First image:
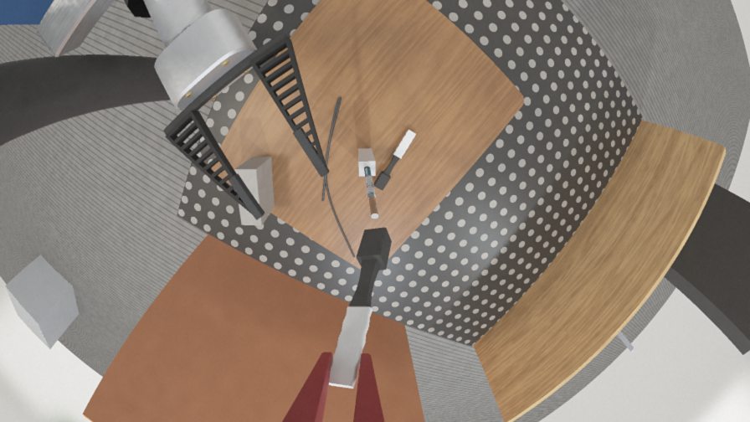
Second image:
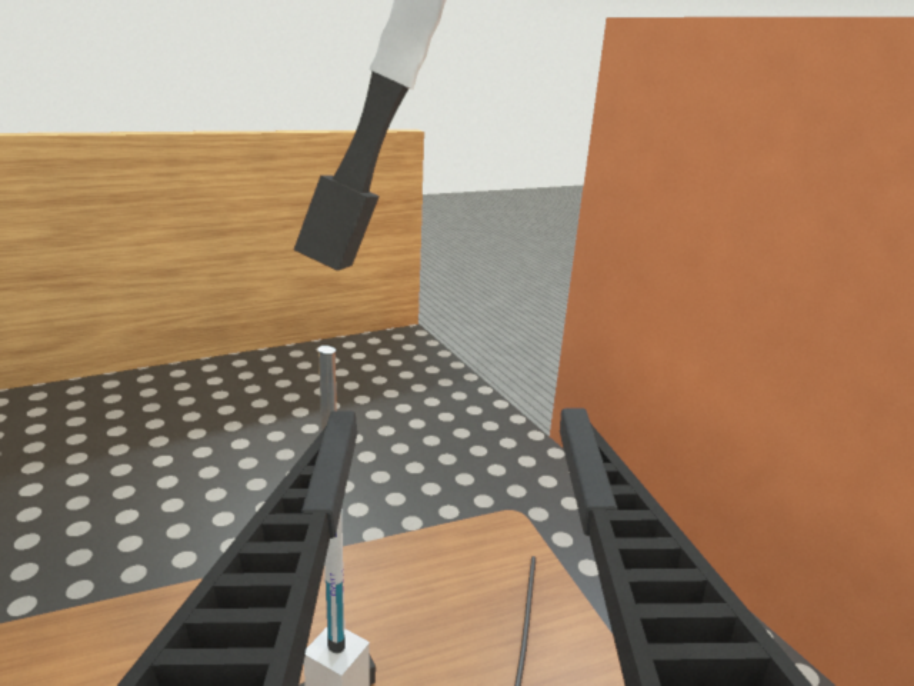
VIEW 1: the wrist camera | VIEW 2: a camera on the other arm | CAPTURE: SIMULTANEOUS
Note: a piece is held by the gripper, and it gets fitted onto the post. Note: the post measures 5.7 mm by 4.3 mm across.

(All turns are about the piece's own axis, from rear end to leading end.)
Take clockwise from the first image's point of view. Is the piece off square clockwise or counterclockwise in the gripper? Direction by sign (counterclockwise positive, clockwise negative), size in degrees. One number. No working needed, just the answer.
+16

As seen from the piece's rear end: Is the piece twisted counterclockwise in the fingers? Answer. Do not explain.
yes
